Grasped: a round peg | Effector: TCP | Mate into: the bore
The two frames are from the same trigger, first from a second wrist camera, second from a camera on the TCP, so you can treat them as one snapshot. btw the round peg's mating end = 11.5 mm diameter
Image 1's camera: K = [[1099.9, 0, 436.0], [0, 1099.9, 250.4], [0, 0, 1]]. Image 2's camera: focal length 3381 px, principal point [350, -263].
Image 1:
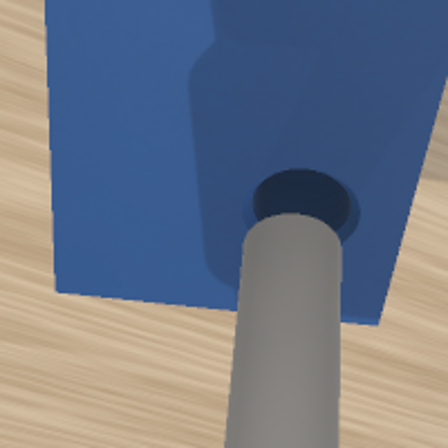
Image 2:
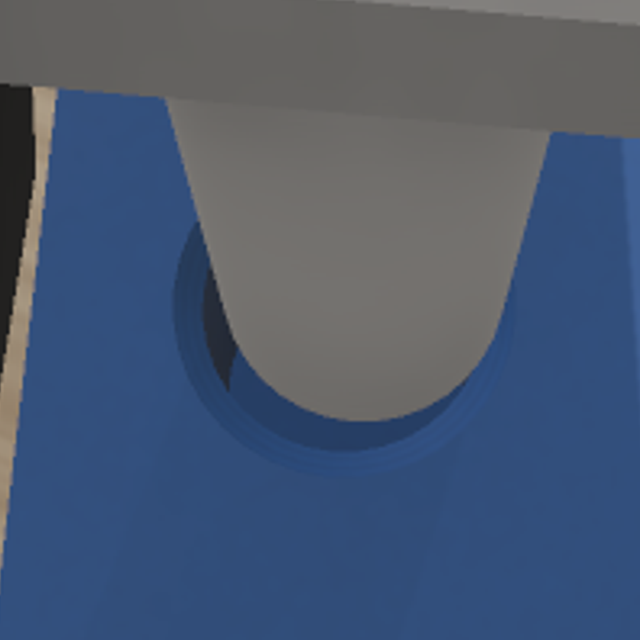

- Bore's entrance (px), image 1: [301, 212]
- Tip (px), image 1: [292, 248]
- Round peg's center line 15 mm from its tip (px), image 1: [287, 347]
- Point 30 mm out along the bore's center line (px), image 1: [290, 412]
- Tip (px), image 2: [363, 277]
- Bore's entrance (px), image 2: [344, 304]
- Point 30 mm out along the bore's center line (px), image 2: [342, 181]
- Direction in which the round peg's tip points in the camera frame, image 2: [0.00, 0.31, 0.95]
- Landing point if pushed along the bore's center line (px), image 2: [363, 299]
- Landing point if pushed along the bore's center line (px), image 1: [294, 213]
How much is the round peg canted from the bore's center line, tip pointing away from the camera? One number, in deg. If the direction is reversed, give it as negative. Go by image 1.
0
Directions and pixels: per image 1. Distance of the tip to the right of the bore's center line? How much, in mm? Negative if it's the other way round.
-0.8
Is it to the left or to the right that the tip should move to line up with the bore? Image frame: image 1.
Right
